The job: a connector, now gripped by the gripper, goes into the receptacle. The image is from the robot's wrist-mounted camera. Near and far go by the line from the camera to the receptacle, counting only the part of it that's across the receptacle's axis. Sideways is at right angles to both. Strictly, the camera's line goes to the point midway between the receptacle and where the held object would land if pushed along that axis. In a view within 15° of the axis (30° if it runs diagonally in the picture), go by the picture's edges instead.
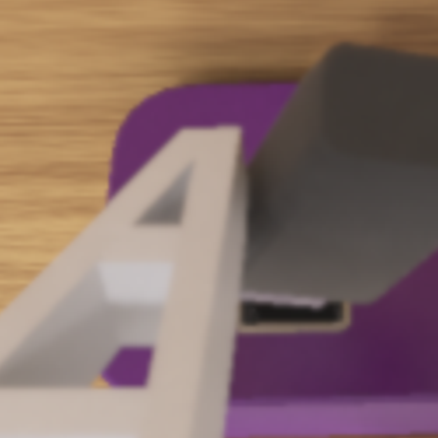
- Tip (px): (271, 282)
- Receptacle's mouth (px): (291, 303)
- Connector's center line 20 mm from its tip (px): (321, 226)
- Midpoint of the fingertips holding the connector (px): (364, 164)
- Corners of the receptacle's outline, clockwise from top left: (241, 283), (343, 281), (343, 323), (239, 325)
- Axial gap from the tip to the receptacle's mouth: 11.4 mm
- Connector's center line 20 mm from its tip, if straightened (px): (251, 224)
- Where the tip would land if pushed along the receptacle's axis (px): (280, 309)

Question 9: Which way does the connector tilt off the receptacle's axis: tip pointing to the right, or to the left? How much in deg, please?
19° left

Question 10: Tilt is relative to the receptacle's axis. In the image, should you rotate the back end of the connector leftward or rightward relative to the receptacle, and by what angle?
Leftward, 19°
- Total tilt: 20°
